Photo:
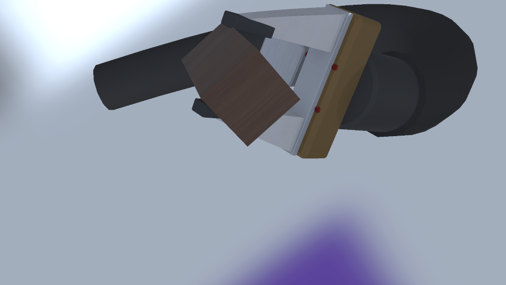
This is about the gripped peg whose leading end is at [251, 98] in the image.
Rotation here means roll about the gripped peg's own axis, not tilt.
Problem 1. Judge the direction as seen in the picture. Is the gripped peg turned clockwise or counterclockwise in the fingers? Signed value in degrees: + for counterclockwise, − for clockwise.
-29
